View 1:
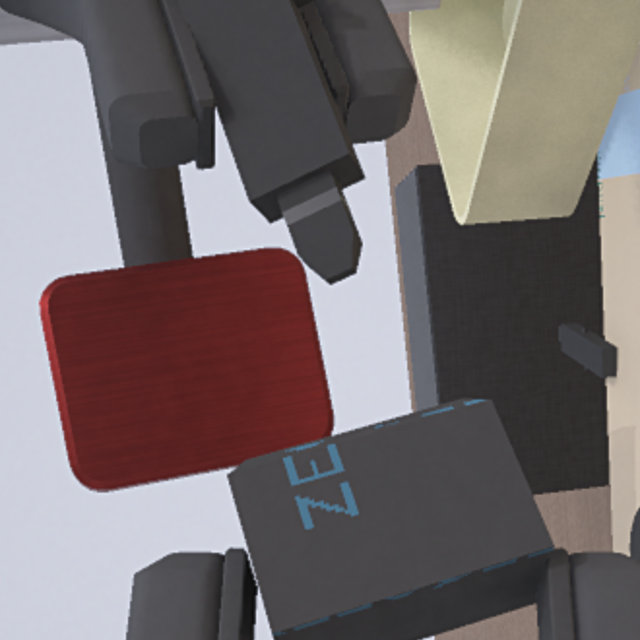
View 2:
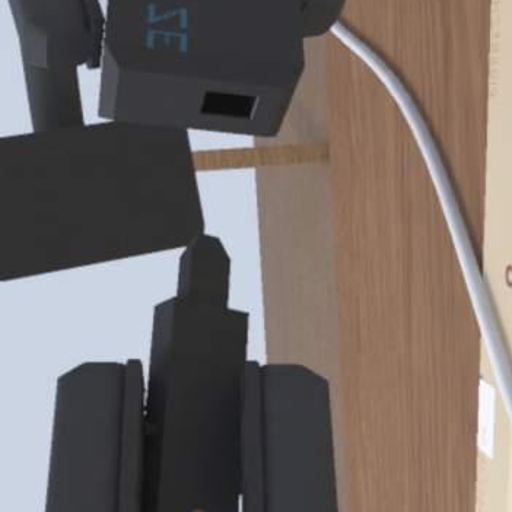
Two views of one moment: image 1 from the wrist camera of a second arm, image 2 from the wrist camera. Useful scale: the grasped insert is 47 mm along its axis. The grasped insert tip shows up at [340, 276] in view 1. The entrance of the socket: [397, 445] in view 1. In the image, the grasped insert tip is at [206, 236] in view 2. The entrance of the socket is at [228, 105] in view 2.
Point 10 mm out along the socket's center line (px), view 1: [364, 356]
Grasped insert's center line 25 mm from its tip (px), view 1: [255, 48]
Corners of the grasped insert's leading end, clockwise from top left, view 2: [194, 236], [200, 232], [219, 237], [212, 241]
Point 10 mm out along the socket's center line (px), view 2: [229, 174]
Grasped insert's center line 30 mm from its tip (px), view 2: [188, 491]
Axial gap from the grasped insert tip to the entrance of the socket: 13 mm
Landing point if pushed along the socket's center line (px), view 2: [206, 151]
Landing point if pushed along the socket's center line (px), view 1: [386, 395]

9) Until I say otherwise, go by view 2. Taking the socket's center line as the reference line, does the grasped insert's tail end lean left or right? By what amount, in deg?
Left, 4°

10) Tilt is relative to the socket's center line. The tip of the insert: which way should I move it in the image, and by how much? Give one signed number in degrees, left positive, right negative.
4°

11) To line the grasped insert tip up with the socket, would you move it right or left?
Right

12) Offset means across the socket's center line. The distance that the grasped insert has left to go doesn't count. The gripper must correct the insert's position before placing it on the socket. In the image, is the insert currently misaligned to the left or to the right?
To the left

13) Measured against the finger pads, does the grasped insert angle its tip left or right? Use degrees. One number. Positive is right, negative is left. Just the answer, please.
3

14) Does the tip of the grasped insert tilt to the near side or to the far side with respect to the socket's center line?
Near side

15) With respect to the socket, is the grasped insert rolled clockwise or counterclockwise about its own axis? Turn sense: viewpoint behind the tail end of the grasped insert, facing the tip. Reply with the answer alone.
Clockwise

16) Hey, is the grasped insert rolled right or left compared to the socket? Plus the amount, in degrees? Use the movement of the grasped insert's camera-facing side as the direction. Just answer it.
Right, 20°

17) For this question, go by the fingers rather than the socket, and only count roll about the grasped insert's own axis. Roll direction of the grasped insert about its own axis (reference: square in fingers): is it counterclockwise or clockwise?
Clockwise

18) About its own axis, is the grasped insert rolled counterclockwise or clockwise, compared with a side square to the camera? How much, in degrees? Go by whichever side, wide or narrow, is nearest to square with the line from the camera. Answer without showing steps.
Clockwise, 28°

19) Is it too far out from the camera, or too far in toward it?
Too far out from the camera, 9 mm.

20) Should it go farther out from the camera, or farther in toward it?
Farther in toward the camera, 9 mm.
